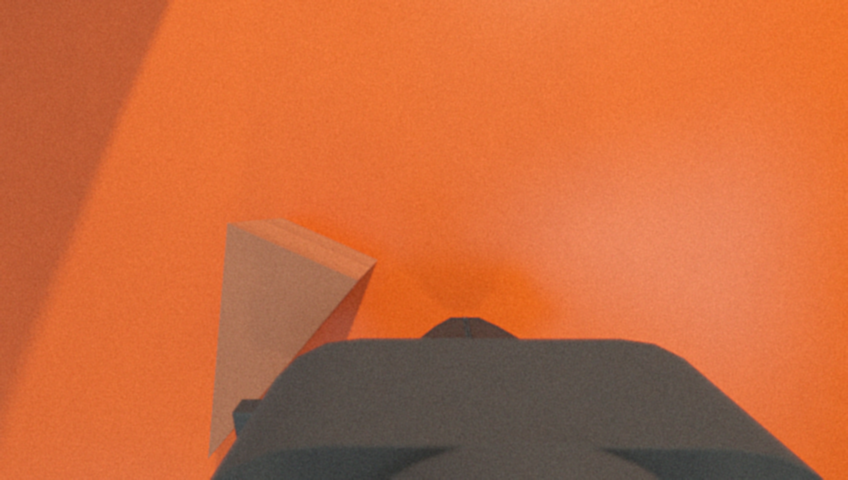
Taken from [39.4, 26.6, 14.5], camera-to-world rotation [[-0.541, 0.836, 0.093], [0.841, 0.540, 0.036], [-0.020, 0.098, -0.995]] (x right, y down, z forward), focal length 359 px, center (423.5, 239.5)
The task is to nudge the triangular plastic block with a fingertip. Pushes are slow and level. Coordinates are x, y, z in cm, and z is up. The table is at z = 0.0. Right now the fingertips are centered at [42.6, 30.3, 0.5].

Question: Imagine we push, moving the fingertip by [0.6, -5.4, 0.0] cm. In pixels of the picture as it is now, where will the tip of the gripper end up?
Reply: [342, 262]

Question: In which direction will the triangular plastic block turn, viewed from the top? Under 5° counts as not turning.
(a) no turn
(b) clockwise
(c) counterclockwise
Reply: c

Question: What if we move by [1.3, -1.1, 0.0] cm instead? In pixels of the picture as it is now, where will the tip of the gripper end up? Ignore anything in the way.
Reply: [422, 333]

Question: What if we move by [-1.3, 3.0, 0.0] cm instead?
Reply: [544, 335]
